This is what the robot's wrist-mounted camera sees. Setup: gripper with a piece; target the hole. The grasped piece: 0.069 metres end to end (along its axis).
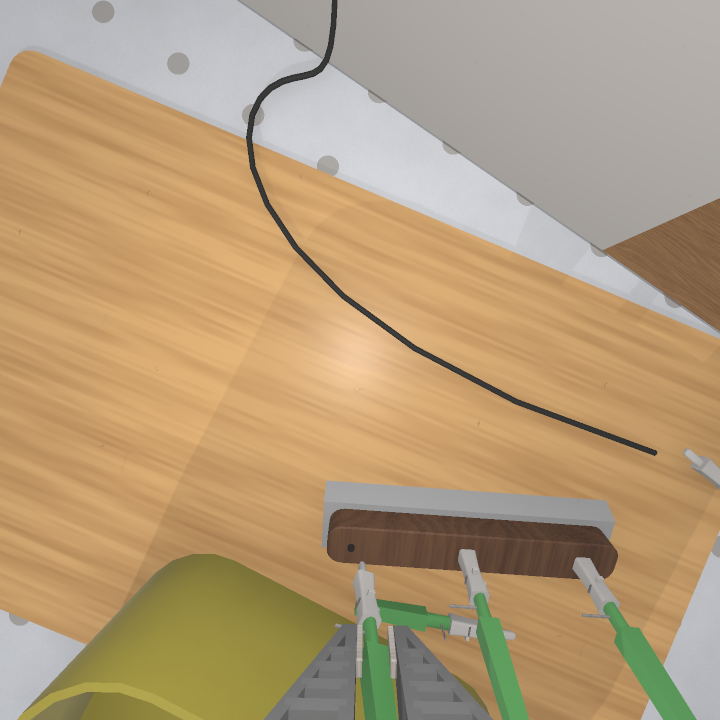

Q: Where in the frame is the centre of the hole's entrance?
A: (351, 548)

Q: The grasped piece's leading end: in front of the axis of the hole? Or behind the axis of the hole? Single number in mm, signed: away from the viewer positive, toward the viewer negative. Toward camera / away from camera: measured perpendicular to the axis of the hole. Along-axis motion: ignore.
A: -1.6

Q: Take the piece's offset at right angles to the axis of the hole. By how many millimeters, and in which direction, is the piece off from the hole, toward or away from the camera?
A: 1.6 mm toward the camera

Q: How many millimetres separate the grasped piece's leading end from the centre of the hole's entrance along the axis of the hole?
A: 9.9 mm

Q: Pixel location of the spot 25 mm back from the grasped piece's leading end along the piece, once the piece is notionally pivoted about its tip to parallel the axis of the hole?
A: (360, 623)

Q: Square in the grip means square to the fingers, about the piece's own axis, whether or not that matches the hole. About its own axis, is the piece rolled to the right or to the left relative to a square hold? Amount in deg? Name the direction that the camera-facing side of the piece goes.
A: Hard to tell from this view: probably between 6° right and 39° right. A closer look or another angle would help.

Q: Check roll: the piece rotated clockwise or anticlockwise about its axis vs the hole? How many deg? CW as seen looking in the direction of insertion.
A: Hard to tell from this view: somewhere between 44° clockwise and 11° clockwise. I'd look again from closer, or from another side.

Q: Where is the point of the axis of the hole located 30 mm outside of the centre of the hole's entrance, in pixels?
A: (347, 613)

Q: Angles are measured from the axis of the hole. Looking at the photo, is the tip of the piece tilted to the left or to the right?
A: To the left.

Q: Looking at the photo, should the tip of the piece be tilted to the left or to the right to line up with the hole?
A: To the right.

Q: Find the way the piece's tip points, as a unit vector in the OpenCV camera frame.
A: [-0.08, -0.19, 0.98]

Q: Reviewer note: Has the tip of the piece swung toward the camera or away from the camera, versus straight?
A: The tip has swung 7° away from the camera.

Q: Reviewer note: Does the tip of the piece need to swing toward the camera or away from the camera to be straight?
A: The tip needs to swing 7° toward the camera.

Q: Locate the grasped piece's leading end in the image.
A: (361, 563)

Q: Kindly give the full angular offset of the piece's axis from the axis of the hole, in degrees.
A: 9°
